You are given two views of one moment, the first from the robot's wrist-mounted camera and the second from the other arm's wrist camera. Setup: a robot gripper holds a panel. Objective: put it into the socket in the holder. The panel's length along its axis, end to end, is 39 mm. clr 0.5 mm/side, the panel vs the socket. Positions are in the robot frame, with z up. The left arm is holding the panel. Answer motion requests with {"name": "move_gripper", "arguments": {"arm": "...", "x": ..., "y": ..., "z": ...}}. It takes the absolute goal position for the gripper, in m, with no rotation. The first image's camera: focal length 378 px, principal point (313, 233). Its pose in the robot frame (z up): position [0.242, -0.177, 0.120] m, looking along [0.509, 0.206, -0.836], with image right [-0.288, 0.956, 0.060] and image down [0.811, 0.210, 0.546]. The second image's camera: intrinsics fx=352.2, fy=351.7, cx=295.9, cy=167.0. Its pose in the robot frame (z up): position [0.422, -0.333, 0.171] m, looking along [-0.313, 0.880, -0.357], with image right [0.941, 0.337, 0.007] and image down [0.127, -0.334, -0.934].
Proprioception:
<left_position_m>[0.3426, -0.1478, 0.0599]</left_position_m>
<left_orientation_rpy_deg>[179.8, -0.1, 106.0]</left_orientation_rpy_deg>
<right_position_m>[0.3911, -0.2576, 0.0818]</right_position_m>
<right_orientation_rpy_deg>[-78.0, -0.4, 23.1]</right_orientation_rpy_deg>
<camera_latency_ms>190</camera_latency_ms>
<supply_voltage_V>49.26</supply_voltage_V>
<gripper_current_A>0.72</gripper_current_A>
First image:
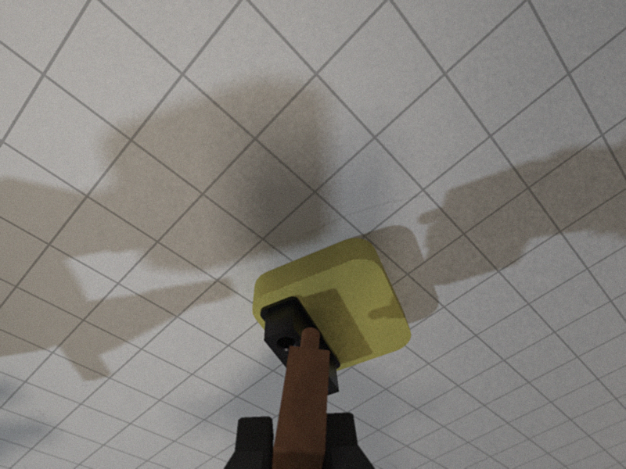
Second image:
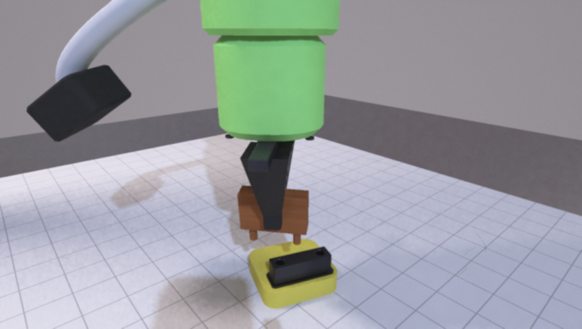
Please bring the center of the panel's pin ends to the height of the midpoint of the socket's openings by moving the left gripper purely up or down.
{"name": "move_gripper", "arguments": {"arm": "left", "x": 0.3426, "y": -0.1478, "z": 0.0481}}
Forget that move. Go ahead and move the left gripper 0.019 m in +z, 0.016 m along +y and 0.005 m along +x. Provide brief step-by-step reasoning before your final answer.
Now at [0.3426, -0.1478, 0.0599]
Move by [0.0050, 0.0160, 0.0190]
x: 0.3426 + 0.0050 = 0.3476
y: -0.1478 + 0.0160 = -0.1318
z: 0.0599 + 0.0190 = 0.0789
Answer: {"name": "move_gripper", "arguments": {"arm": "left", "x": 0.3476, "y": -0.1318, "z": 0.0789}}
